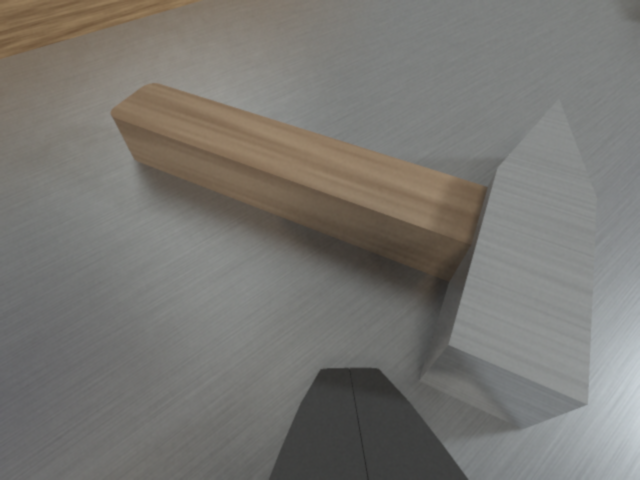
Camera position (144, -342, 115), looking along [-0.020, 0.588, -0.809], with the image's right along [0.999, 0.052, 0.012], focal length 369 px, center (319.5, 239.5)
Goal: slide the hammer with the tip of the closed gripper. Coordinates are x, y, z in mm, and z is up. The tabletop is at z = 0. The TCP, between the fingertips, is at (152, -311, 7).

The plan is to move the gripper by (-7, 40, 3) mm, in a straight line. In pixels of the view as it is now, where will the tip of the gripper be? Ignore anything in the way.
(329, 252)

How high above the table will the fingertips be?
10 mm

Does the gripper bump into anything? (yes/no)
no

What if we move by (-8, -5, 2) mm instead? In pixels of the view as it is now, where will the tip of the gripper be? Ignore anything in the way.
(320, 392)

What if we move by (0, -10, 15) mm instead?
(353, 399)
